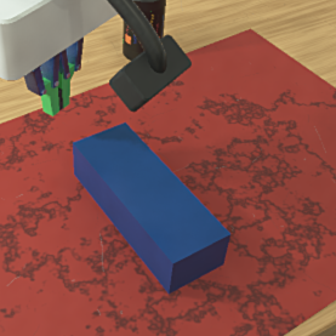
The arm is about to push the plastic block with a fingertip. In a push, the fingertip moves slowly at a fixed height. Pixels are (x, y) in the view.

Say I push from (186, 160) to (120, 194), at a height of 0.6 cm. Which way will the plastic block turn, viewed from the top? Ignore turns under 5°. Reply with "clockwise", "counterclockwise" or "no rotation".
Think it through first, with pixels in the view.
In the view, it goes mostly left.
The center of mass is at (145, 201). Projected to the push's height, it's at (144, 212).
The push's line passes above the center of mass.
Pushing left, above the center of mass, turns it counterclockwise.
Answer: counterclockwise
